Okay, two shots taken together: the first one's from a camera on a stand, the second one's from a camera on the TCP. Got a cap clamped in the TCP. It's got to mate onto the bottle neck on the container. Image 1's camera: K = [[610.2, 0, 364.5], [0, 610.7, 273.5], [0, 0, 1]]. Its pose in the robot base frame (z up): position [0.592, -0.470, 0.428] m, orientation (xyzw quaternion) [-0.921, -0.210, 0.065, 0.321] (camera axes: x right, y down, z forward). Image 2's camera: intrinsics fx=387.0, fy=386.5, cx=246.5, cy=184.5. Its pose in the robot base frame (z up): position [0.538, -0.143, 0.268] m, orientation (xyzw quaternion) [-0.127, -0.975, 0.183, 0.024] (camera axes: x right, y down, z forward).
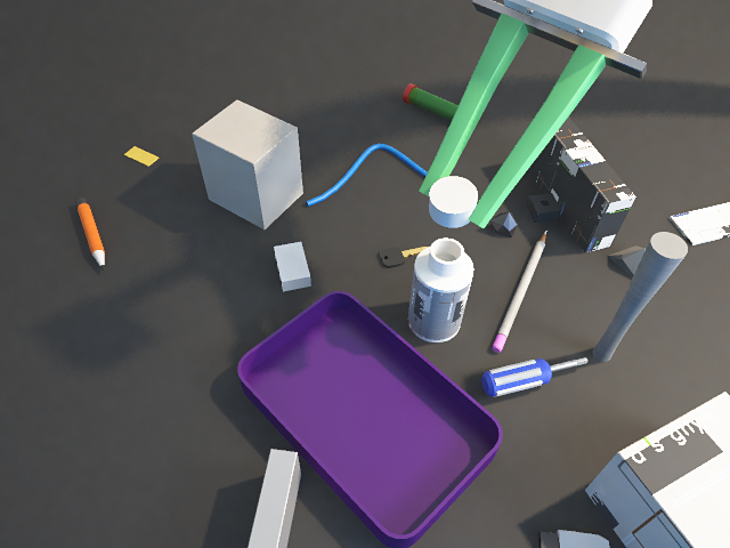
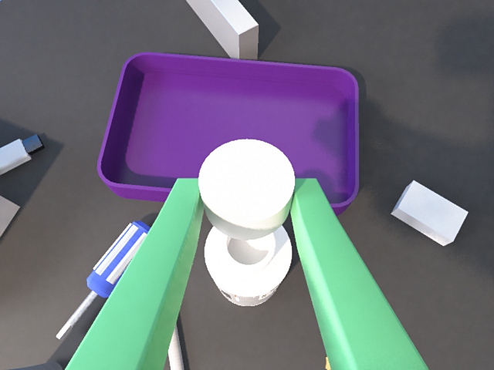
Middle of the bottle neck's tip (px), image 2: (248, 242)
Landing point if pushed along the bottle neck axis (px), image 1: (443, 254)
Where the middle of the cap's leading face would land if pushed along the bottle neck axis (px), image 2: (247, 232)
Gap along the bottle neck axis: 47 mm
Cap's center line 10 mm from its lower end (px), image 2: (246, 186)
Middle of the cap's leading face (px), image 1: (452, 209)
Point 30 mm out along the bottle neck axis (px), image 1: (452, 222)
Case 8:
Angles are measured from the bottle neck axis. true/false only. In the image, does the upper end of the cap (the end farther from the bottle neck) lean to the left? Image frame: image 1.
true
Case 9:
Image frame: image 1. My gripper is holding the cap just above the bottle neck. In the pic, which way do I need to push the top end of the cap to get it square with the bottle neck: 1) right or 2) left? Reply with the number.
1
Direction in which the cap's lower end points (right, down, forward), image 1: [0.06, 0.52, 0.85]
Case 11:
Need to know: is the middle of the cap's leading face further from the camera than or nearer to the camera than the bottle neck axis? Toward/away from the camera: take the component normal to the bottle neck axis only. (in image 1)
Nearer
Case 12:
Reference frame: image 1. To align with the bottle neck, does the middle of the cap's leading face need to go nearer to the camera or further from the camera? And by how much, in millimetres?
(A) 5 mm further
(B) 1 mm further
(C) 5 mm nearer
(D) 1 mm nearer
A
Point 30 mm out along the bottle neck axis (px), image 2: (248, 225)
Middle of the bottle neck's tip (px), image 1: (447, 250)
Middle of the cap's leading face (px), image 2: (247, 200)
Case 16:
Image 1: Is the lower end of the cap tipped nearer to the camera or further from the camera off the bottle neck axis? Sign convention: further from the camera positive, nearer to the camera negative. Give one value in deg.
7
